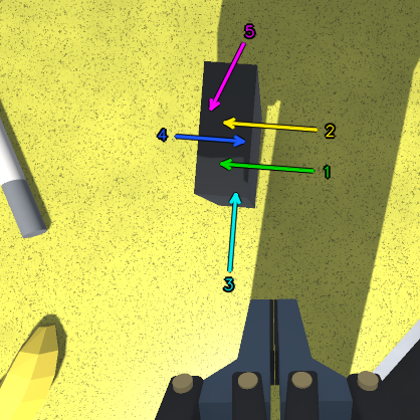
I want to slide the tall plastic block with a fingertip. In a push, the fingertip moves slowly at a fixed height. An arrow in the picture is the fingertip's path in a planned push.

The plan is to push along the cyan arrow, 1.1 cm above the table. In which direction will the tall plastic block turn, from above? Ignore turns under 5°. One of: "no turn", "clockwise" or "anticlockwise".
no turn
